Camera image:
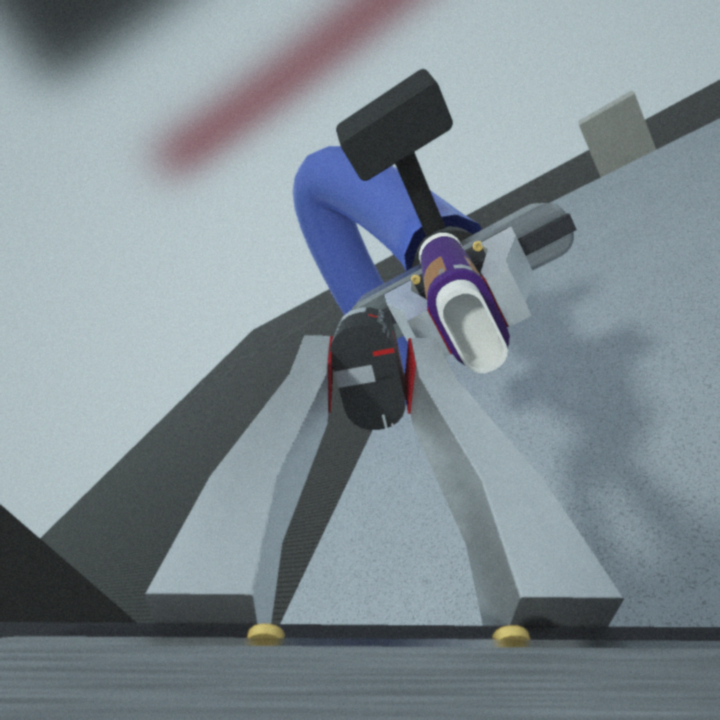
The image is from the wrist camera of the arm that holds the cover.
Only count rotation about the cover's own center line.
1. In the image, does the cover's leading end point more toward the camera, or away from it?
away
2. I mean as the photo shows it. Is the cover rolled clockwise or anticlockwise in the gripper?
anticlockwise
